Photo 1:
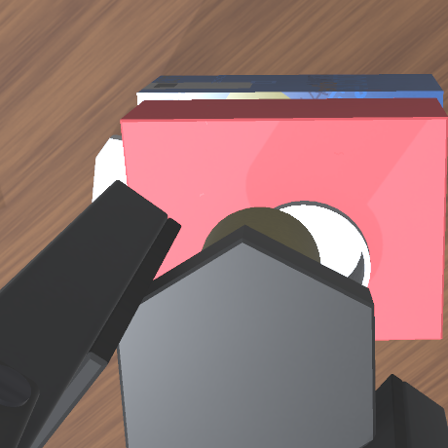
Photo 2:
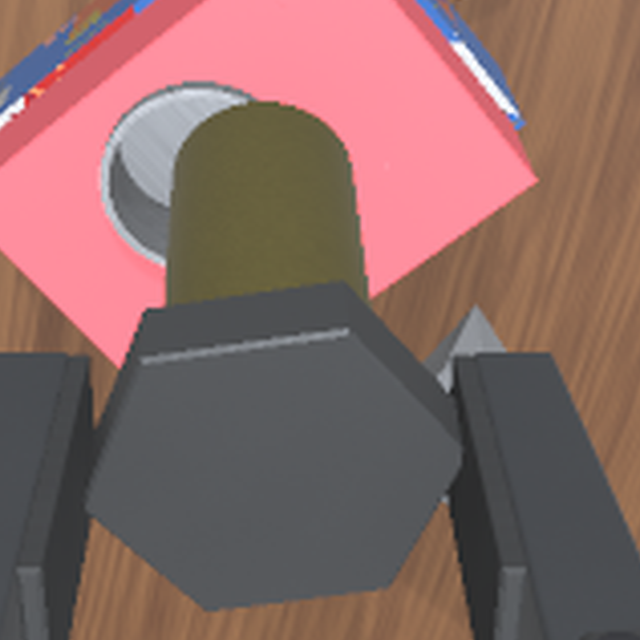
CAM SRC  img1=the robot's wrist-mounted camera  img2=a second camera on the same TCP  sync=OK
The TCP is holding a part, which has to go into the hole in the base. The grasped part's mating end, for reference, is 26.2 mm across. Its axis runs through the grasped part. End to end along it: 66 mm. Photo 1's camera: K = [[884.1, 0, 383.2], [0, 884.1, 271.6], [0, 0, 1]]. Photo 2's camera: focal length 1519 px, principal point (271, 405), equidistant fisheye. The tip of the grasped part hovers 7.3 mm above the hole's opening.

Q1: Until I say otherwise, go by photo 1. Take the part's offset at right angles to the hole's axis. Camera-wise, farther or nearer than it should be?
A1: Nearer
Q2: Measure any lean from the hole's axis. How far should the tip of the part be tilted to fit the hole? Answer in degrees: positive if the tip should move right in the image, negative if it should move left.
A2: +3°
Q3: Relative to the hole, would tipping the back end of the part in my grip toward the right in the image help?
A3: No
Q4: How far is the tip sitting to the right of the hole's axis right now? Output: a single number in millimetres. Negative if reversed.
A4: -10
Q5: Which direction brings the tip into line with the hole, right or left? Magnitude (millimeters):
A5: Right, 10 mm
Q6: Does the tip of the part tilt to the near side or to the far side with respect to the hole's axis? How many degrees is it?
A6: Far side, 6°
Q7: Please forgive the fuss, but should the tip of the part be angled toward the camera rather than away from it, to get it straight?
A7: Yes
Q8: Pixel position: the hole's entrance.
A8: (305, 268)
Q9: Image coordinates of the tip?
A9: (260, 265)
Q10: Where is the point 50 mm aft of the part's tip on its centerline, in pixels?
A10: (253, 343)
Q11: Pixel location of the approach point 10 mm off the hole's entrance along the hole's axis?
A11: (303, 284)
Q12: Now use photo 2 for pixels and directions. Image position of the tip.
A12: (262, 182)
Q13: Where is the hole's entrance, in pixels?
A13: (199, 183)
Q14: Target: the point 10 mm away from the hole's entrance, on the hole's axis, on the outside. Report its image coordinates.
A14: (197, 210)
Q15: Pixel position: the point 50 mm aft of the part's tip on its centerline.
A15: (269, 394)
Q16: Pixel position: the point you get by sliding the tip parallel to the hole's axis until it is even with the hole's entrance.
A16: (262, 163)
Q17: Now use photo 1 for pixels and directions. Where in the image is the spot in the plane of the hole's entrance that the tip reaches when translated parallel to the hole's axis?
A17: (263, 254)
